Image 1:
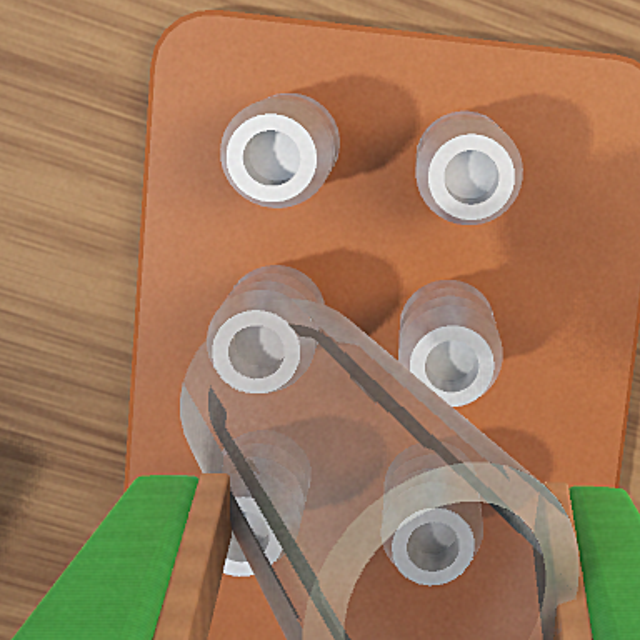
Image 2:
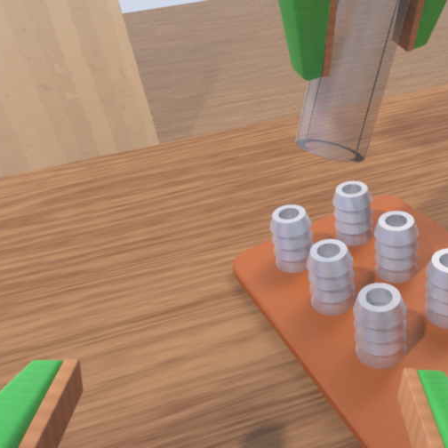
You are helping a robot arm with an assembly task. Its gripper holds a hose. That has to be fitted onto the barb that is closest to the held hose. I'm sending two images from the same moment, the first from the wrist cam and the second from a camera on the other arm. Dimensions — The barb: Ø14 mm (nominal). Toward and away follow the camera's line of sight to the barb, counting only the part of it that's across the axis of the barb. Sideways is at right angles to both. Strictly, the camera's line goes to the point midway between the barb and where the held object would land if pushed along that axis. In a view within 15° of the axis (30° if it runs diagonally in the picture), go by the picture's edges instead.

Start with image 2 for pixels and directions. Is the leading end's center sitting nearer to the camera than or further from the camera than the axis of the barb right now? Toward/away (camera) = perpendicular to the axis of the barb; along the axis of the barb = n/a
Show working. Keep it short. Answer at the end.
Image 2: leading end at (330, 150), barb at (328, 250)
Image 1: leading end at (281, 393), barb at (256, 352)
Let g be the gap along the axis, d the offset away from image 2's camera, and s the offset to the right in image 2
s ≈ 3.0 mm
In image 2 it looks 27.1 mm out along the axis: 0.8 g + 0.6 d - 0.01 s = 27.1
In image 1 it looks 2.7 mm out along the axis: 0.32 g - 0.94 d + 0.14 s = 2.7
Solving: g = 28.5 mm, d = 7.3 mm
Answer: Further
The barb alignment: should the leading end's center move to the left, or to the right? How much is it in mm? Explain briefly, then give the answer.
Leading end at (330, 150), barb at (328, 250)
Gap along the axis ≈ 28.5 mm
Pushed straight on, it lands at (337, 234)
Its miss has a component of 10.1 px to the right
Scale that way ≈ 3.35 px/mm
Offset = 10.1 / 3.35 = 3.0 mm
Answer: Left, 3.0 mm
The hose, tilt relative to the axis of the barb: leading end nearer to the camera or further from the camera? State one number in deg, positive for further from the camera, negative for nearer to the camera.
-11
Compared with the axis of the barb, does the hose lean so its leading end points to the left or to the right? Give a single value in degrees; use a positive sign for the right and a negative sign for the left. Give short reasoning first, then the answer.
Leading end at (330, 150)
30 mm back along its center line: (358, 36)
If it were straight, that would be at (320, 37)
The difference has a component of 39.1 px to the right
At about 4.07 px/mm, that's 39.1 / 4.07 = 9.6 mm
Its back end leans asin(9.6 / 30) = 19° that way, so its leading end points to the left
Answer: -19
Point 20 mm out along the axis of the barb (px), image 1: (229, 406)
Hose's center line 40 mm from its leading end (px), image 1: (436, 588)
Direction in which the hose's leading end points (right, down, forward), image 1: [-0.47, -0.16, 0.87]
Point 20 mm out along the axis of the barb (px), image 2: (322, 191)
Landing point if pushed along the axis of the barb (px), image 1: (309, 318)
